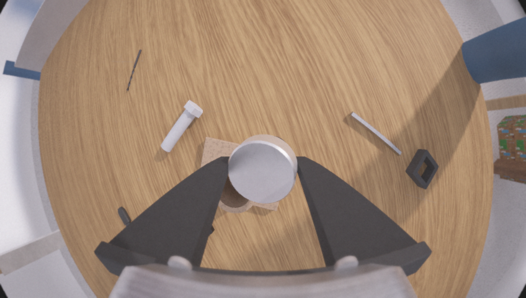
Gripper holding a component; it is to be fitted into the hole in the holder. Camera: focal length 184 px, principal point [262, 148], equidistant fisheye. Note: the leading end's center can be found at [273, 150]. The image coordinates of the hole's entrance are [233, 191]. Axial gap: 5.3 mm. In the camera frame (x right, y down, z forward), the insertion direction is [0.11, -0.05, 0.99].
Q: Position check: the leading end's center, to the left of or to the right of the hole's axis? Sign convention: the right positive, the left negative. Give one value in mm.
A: 31.3
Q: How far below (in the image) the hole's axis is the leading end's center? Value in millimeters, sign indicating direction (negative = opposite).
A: -32.3
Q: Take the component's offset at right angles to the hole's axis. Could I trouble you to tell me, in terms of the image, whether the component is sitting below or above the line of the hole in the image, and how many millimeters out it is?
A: Above, 32.3 mm
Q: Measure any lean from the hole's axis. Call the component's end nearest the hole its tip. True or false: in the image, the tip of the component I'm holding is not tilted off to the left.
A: True
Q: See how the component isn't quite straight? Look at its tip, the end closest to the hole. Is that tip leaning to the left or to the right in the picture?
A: Right
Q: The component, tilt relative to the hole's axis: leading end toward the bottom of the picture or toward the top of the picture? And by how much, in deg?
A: up, 16.5°
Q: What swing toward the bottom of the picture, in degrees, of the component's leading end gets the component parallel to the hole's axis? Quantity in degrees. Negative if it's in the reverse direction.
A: 16.5
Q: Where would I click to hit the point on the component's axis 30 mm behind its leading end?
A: [263, 169]
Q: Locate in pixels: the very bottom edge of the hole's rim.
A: [233, 207]
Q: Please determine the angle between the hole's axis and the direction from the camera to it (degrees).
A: 22.5°
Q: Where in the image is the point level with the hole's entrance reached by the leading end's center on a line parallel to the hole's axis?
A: [273, 150]
